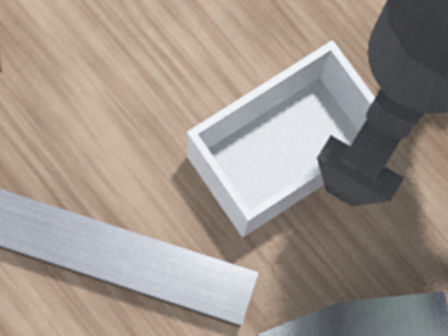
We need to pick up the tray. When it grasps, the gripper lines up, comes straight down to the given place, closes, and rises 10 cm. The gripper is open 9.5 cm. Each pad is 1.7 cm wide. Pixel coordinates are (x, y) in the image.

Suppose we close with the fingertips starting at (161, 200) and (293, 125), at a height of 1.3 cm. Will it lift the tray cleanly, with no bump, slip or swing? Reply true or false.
true
